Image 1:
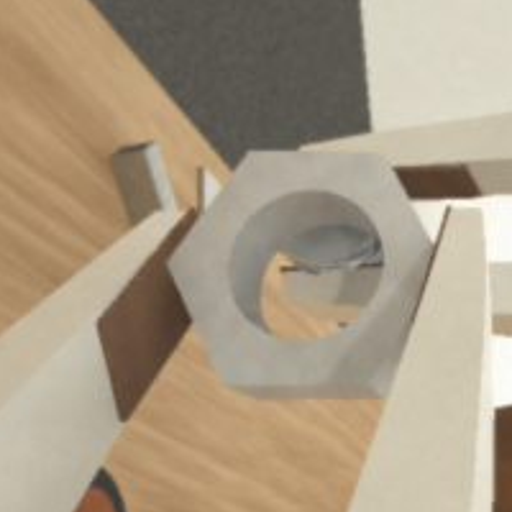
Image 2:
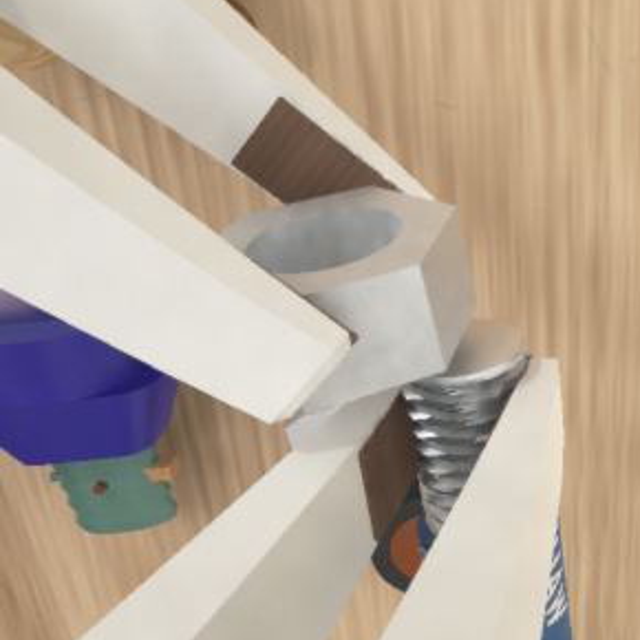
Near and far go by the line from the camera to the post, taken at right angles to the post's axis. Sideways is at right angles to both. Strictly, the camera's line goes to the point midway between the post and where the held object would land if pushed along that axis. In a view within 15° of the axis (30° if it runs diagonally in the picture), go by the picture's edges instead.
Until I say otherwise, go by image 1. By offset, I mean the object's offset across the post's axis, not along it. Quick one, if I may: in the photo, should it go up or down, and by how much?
Up, 17.4 mm

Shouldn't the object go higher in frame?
Yes

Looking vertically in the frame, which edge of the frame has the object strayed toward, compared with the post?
The bottom edge

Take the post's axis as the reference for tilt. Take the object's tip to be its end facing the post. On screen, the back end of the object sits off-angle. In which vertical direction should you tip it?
Up

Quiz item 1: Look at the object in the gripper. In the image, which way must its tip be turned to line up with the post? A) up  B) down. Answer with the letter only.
B

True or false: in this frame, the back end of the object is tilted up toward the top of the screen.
False

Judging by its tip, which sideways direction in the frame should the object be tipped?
Right

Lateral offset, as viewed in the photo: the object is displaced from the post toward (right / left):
Right
